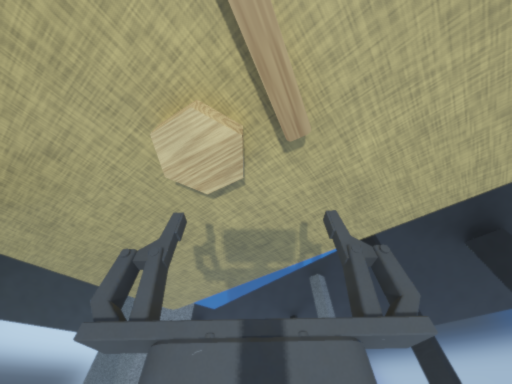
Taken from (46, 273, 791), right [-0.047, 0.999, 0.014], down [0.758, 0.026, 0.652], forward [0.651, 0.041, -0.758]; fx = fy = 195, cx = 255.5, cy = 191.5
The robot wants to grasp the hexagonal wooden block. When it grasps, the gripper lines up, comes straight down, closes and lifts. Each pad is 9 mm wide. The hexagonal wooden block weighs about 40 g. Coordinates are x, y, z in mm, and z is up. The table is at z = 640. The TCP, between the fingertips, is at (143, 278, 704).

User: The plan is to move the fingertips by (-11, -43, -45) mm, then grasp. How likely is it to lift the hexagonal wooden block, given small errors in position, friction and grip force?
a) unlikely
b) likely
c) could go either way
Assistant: c

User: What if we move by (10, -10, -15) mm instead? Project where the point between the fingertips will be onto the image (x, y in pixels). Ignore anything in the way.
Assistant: (240, 209)

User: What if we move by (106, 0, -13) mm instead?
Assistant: (250, 274)
